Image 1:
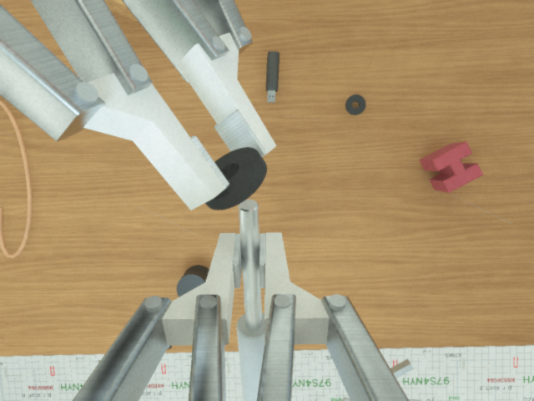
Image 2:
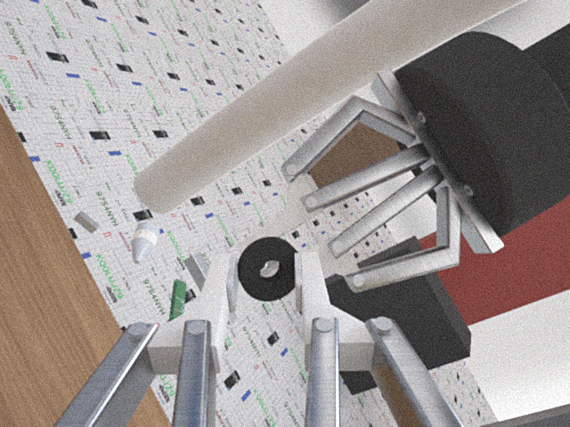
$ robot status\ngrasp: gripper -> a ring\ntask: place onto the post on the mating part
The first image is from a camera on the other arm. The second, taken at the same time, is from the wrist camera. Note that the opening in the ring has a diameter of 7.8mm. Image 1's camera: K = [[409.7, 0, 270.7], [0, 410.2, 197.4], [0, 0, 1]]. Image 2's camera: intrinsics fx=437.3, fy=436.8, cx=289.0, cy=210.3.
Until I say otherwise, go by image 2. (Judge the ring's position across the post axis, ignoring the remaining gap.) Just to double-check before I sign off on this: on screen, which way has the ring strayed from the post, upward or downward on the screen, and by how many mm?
Downward, 1.3 mm
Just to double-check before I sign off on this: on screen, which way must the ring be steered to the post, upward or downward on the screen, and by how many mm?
Upward, 1.3 mm
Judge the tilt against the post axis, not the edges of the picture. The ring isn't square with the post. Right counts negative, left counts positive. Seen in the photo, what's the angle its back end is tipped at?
-19°
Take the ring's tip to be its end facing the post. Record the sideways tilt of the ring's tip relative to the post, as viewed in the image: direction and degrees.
Left, 19°
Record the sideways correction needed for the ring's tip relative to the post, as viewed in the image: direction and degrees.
Right, 19°
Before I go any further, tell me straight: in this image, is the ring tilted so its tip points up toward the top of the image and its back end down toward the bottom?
Yes
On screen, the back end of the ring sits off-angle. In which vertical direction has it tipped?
Down
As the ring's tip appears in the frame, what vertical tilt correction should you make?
Tip tilted down
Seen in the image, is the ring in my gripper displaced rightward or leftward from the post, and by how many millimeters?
Rightward, 3.9 mm
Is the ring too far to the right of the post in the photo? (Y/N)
Y
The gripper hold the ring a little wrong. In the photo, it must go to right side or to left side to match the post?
Left side
